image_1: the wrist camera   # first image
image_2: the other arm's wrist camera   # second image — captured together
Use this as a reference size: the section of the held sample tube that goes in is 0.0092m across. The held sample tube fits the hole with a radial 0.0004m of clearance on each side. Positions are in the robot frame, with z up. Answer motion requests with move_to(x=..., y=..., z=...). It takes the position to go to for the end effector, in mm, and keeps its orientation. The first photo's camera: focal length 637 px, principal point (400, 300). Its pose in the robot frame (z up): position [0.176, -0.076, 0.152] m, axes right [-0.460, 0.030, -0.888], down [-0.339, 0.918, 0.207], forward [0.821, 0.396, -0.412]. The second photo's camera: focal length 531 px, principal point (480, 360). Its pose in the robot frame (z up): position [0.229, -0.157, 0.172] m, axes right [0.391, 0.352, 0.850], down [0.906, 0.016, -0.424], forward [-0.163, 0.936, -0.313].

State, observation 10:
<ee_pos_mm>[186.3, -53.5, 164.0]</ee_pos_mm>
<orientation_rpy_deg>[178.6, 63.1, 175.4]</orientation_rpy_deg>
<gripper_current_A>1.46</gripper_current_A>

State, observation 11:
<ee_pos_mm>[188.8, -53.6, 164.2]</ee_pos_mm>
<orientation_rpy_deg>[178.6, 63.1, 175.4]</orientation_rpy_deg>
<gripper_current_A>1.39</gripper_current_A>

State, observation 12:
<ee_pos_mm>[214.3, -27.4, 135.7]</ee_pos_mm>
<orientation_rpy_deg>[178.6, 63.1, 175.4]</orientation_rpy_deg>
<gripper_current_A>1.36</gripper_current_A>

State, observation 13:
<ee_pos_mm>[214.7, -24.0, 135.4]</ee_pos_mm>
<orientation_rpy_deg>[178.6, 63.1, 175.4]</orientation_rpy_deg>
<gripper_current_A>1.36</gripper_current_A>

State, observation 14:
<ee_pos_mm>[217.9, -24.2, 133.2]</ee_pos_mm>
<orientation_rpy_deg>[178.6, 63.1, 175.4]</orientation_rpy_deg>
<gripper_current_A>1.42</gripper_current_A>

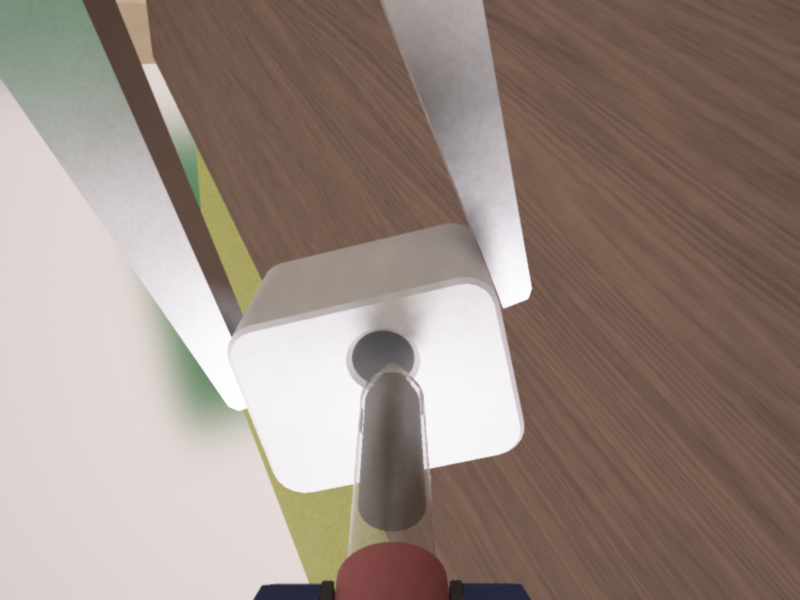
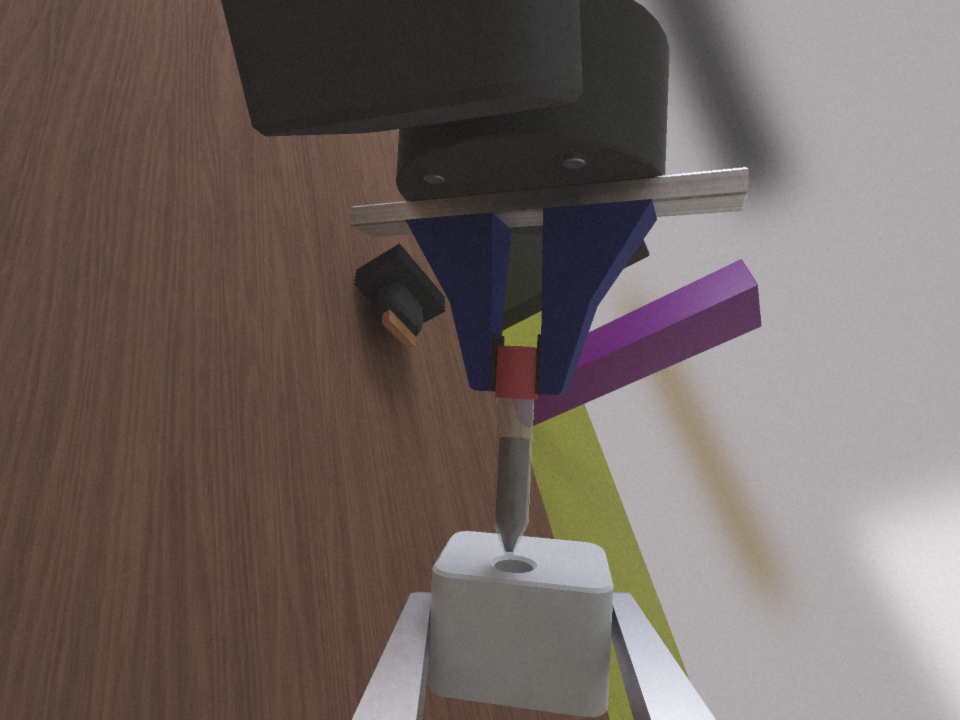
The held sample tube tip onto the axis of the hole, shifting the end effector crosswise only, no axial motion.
move_to(x=218.6, y=-24.3, z=134.5)
